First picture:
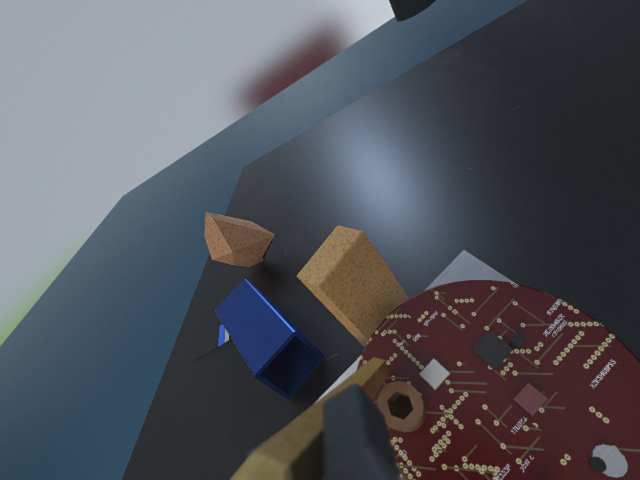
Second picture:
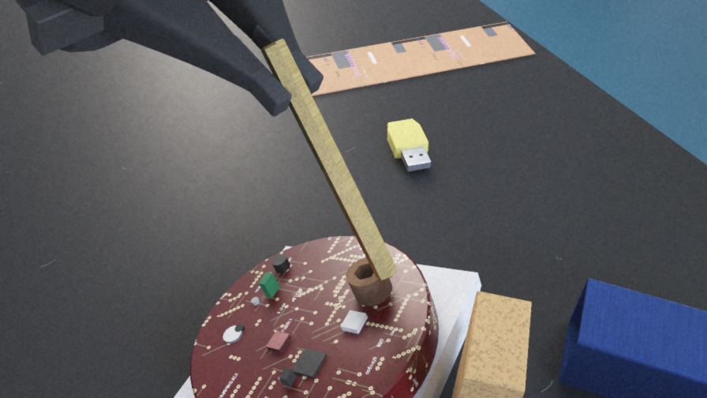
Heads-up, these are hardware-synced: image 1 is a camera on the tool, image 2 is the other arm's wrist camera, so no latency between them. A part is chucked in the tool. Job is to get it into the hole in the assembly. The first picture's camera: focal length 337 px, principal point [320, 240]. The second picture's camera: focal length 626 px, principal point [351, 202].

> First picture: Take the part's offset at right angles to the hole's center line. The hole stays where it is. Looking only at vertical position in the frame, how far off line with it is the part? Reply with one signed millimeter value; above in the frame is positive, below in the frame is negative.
+10.3 mm

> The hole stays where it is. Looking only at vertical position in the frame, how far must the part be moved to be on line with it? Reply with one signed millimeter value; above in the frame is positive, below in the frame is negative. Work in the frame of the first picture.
-10.3 mm

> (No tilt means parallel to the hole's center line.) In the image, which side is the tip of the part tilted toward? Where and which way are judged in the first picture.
Left

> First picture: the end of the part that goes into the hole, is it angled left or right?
left

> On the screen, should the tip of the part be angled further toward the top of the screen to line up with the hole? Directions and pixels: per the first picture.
No

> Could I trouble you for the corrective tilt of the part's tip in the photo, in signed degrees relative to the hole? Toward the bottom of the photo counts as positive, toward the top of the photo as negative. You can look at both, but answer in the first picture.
+18°

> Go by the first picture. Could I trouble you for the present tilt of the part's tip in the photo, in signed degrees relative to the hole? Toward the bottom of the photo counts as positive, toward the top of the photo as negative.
-18°

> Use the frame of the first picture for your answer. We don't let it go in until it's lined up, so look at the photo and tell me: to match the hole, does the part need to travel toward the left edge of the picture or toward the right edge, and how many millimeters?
Toward the right edge, 5.2 mm
